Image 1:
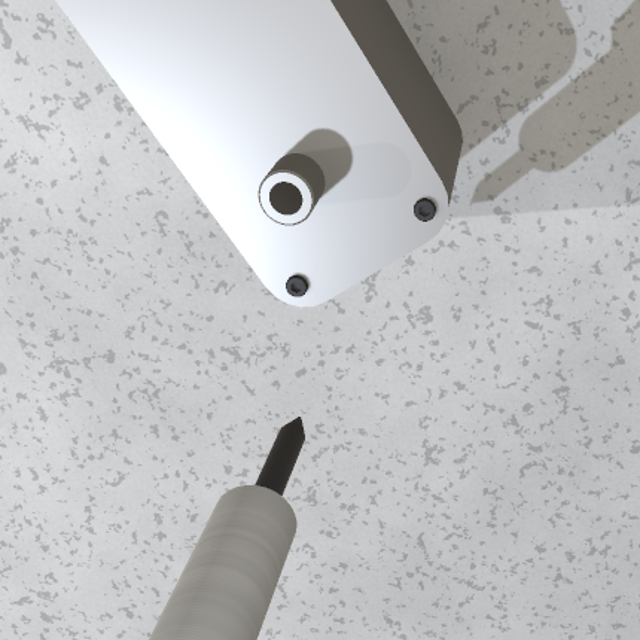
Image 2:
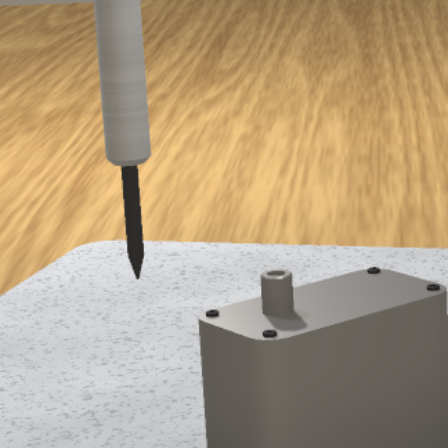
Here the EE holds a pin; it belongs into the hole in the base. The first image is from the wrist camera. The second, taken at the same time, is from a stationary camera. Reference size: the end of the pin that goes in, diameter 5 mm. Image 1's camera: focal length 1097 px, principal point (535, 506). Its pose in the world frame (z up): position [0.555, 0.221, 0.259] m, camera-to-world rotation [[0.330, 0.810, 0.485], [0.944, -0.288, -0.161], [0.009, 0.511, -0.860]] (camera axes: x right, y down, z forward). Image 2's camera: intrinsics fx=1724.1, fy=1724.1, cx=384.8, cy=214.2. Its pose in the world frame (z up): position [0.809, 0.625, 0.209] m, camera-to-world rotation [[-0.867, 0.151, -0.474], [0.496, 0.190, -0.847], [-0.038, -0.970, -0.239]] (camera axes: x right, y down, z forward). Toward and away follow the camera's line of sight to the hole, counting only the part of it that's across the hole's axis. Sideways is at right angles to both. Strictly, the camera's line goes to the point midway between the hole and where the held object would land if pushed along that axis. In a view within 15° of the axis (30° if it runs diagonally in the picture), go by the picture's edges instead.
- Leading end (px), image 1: (299, 418)
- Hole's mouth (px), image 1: (285, 198)
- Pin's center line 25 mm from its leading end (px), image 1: (272, 482)
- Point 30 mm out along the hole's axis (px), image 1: (248, 252)
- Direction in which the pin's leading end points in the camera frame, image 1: [0.00, -0.51, 0.86]
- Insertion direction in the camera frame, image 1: [-0.01, -0.51, 0.86]
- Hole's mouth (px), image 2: (276, 273)
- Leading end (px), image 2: (137, 279)
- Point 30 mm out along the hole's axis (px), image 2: (270, 177)
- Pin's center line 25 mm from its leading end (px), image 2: (131, 198)
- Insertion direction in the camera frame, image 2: [0.04, 0.97, 0.24]
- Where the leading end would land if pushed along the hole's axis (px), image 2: (138, 283)
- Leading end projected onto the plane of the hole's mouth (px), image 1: (300, 415)
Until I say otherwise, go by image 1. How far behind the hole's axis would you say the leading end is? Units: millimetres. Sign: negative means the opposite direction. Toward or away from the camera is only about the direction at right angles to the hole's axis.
37
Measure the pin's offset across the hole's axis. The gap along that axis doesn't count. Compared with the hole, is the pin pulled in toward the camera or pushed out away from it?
Pushed out
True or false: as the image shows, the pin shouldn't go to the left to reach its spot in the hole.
False
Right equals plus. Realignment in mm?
-20 mm
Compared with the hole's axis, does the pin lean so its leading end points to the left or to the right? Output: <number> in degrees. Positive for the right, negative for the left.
1
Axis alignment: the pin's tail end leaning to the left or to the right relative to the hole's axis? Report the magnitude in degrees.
Left, 1°
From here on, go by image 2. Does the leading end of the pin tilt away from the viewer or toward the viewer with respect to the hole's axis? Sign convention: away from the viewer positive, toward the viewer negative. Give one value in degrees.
-1
